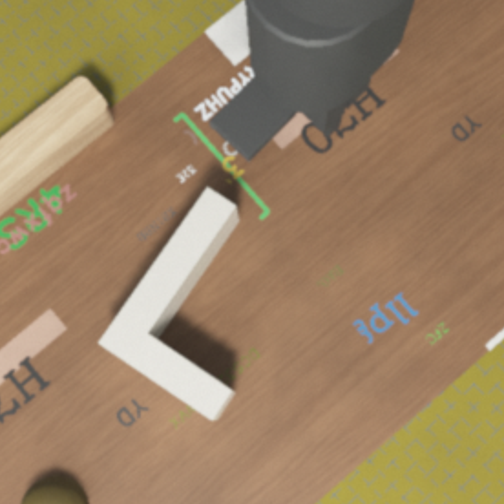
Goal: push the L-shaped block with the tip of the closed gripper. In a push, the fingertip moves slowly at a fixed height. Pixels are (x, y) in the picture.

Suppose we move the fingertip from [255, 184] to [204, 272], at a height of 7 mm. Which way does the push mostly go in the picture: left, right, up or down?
down

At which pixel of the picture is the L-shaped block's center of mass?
[175, 313]

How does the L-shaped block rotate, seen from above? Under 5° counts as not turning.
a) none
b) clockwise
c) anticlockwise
a
